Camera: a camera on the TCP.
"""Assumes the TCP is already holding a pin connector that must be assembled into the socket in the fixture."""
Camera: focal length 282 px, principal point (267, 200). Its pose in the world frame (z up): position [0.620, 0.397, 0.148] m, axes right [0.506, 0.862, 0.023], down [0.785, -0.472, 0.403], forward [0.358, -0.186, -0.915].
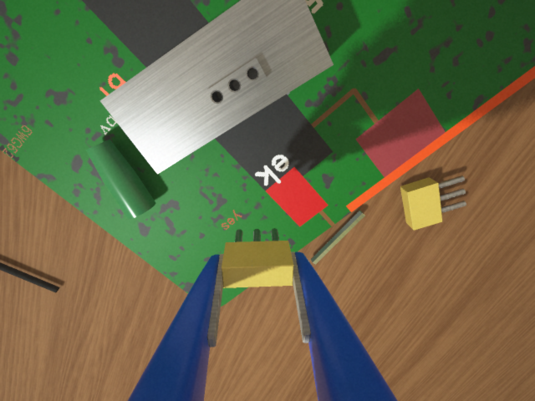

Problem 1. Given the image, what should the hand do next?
Turn the pin connector 30.1° anticlockwise, as seen from its rear end. Shift the pin connector 18.4 mm to the left and 59.3 mm nearer to the camera. Then push it straight in.
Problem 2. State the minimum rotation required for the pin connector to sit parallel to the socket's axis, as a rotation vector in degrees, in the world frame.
[1, -1, 0]
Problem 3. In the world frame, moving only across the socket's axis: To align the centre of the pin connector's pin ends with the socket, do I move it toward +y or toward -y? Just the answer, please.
+y
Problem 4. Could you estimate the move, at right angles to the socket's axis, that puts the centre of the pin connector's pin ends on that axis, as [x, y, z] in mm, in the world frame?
[-56.9, 24.6, 0.0]
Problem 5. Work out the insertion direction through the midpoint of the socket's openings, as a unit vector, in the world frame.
[0.00, 0.00, -1.00]
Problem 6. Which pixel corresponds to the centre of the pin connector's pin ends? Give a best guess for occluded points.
(256, 231)
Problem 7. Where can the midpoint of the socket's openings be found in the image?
(234, 85)
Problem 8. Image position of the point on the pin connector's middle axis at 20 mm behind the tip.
(257, 257)
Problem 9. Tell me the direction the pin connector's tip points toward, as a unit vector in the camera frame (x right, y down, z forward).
[-0.05, -0.40, 0.91]
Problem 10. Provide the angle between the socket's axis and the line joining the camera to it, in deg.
5.1
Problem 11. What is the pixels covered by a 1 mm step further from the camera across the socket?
2.8
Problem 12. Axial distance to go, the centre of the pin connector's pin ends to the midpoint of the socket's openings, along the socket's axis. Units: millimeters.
Can't tell exactly from nearly end-on: about 1 to 13 mm. A look from the side would settle it.
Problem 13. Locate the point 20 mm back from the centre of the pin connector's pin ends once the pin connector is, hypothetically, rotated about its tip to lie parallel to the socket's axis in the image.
(256, 257)
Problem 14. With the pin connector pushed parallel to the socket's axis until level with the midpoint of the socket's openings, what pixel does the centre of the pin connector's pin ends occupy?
(257, 228)
